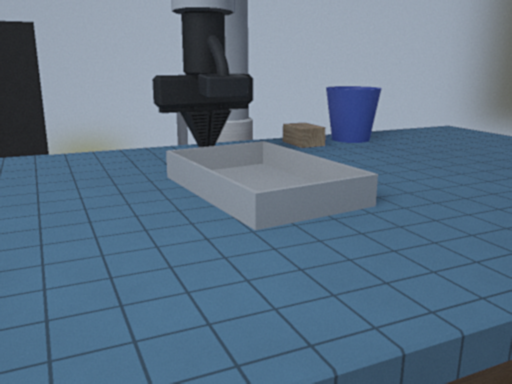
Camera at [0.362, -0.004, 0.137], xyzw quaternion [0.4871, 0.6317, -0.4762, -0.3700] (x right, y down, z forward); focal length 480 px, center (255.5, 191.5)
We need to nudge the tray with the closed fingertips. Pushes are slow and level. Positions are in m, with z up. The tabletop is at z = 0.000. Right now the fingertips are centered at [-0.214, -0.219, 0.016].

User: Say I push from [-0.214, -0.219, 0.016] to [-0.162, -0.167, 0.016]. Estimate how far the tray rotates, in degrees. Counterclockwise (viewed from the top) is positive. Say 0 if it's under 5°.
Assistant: 0
